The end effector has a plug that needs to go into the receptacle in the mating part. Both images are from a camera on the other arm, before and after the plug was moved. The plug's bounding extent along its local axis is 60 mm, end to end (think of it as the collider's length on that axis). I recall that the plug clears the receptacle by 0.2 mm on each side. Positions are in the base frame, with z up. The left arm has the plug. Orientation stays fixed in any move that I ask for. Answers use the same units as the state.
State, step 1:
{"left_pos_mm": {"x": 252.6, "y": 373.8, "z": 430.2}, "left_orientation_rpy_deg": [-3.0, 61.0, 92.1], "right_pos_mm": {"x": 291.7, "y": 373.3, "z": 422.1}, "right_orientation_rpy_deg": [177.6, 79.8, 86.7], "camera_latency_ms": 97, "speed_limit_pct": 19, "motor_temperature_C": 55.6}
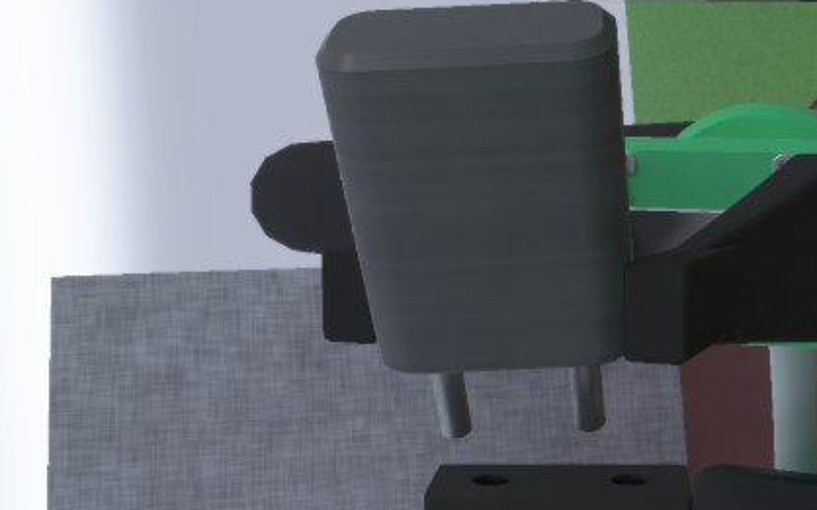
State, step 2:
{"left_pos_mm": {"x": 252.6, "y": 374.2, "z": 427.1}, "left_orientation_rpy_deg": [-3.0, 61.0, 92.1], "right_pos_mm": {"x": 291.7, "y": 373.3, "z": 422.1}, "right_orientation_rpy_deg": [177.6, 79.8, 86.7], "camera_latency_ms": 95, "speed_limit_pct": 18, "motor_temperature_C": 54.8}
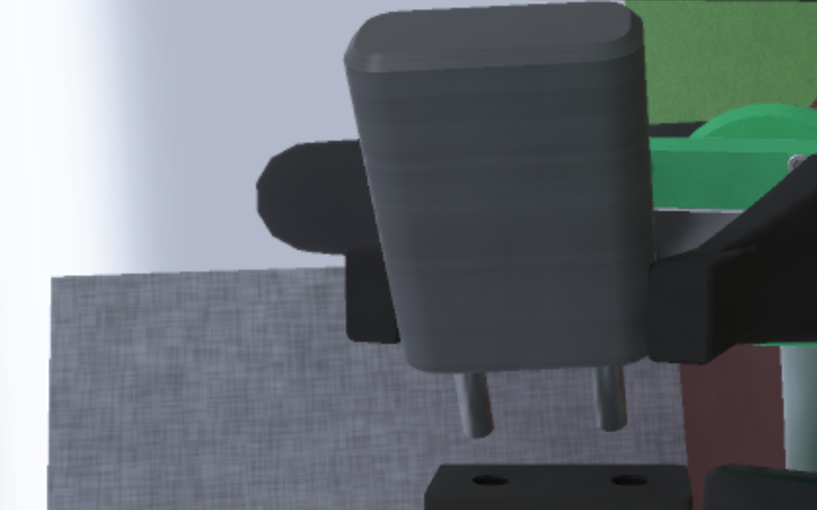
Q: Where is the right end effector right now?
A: {"x": 291.7, "y": 373.3, "z": 422.1}
